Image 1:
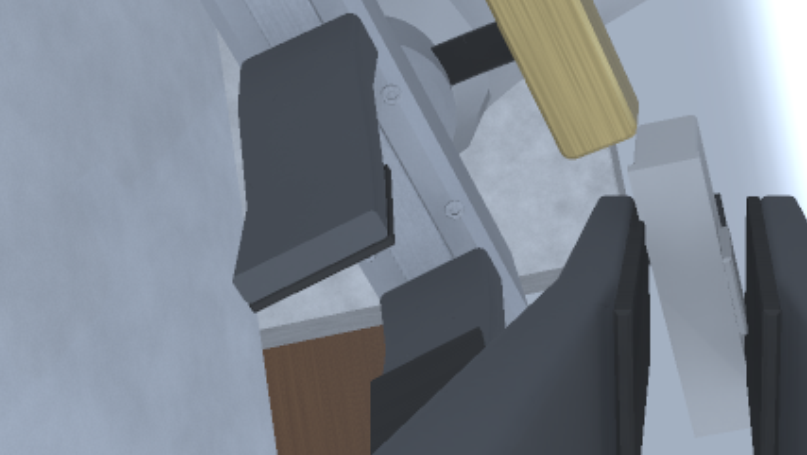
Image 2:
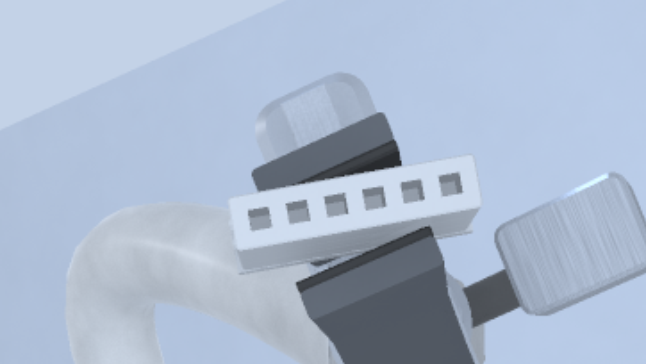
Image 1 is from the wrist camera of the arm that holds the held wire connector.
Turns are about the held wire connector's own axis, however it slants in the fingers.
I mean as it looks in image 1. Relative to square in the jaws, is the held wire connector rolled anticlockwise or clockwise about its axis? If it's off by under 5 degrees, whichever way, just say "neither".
Anticlockwise

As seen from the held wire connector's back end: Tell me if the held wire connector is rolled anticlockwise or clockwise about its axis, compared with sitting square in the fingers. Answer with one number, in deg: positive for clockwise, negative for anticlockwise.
-12

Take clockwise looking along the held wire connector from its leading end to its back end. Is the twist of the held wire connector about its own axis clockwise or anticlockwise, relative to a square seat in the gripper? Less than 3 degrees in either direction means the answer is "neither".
Clockwise

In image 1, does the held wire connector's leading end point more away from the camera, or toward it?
Away
